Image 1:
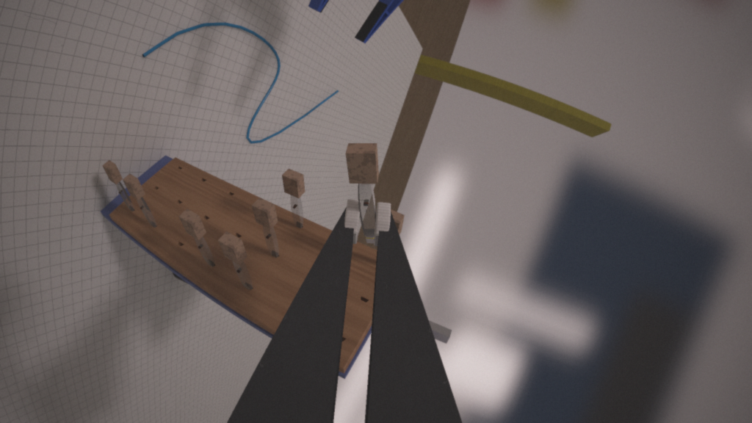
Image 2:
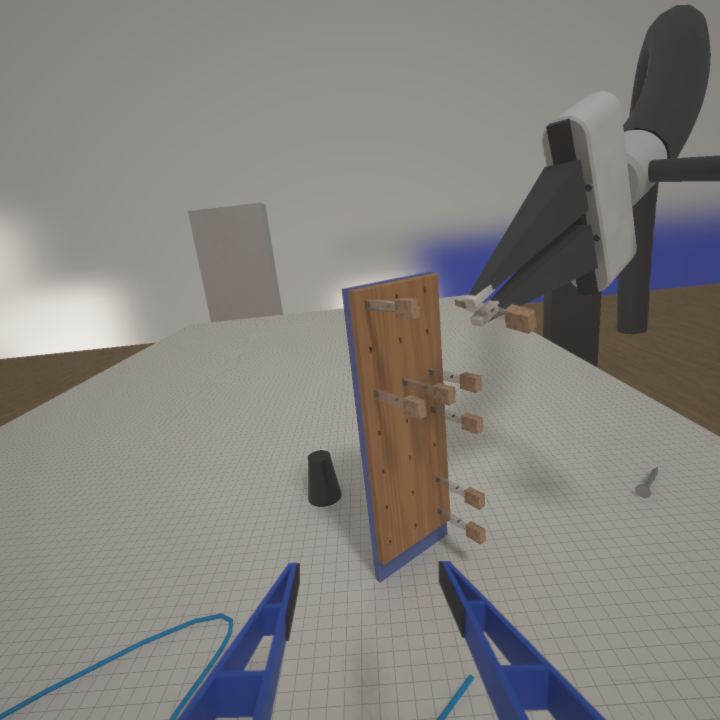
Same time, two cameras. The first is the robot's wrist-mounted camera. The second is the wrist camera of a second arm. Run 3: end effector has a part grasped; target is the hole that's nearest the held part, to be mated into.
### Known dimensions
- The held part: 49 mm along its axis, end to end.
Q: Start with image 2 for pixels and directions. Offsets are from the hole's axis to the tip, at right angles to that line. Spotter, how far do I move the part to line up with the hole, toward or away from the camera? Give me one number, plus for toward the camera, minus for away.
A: -1 mm

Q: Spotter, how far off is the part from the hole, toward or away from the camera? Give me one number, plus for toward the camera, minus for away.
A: +1 mm

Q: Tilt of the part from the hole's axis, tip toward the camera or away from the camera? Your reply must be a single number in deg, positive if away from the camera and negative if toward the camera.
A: -1.4

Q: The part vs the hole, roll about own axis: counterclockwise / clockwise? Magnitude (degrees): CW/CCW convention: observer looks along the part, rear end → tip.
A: Can't tell exactly from this view: probably between 10.0 degrees counterclockwise and 43.0 degrees counterclockwise. A closer look or another angle would help.

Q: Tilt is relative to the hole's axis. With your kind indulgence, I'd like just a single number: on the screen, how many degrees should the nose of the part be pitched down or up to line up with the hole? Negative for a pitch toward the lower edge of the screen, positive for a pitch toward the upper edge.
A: -8.4°

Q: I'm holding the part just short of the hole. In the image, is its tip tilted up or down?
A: Up
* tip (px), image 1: [370, 241]
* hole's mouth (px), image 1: [364, 299]
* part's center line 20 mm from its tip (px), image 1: [367, 209]
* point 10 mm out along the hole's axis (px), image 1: [364, 290]
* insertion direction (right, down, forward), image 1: [-0.07, 0.68, 0.73]
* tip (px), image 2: [455, 301]
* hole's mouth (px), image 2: [397, 297]
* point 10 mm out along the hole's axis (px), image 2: [407, 297]
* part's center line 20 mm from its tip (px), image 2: [483, 309]
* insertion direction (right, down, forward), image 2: [-0.60, -0.17, 0.78]
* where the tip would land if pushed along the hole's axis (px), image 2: [395, 297]
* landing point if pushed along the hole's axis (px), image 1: [365, 298]
